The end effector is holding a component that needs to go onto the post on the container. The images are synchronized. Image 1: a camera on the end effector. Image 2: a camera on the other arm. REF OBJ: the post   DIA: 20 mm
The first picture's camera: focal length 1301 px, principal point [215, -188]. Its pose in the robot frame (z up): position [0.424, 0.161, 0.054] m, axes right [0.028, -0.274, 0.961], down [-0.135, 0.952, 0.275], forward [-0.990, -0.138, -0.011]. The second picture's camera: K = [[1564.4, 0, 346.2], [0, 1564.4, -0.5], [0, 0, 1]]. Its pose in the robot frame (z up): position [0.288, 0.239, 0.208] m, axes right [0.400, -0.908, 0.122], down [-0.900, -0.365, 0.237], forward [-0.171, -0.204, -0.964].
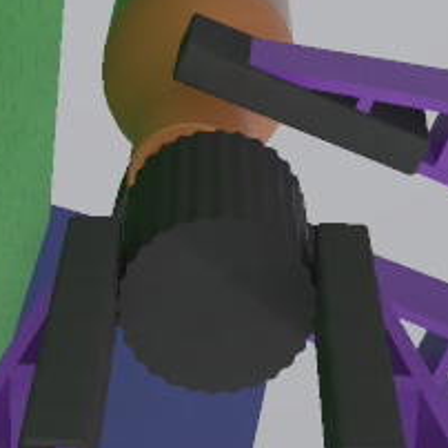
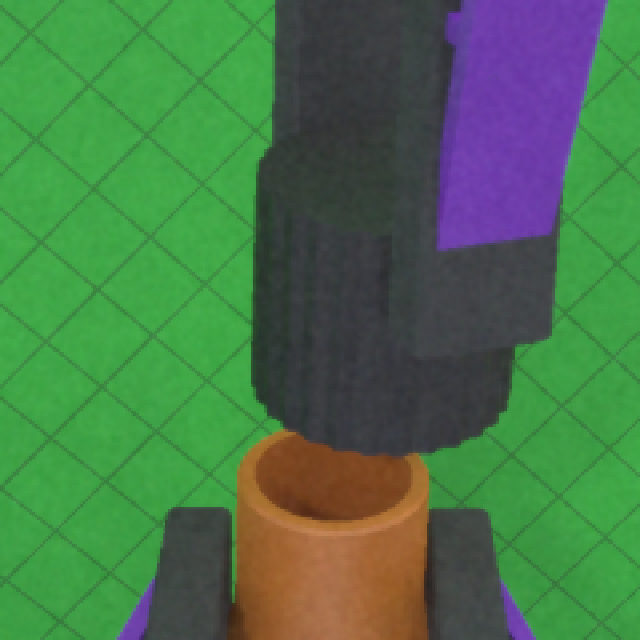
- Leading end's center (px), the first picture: [215, 210]
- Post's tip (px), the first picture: [191, 183]
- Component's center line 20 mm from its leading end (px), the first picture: [216, 295]
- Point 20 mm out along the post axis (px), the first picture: [186, 258]
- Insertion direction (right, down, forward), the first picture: [0.02, -0.25, 0.97]
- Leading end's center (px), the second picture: [380, 379]
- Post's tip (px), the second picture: [333, 473]
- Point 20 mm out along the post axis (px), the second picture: [339, 299]
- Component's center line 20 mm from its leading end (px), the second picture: [391, 197]
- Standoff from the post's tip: 12.6 mm
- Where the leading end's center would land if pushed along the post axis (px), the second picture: [375, 488]
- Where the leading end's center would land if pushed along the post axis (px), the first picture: [216, 165]

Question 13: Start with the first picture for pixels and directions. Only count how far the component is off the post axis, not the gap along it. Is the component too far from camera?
No

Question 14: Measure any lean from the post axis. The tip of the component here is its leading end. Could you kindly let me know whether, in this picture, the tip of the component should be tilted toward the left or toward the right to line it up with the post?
The tip should be tilted toward the right.

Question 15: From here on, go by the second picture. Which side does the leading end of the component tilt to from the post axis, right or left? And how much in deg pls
Left, 1°

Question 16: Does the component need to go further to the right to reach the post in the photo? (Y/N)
N
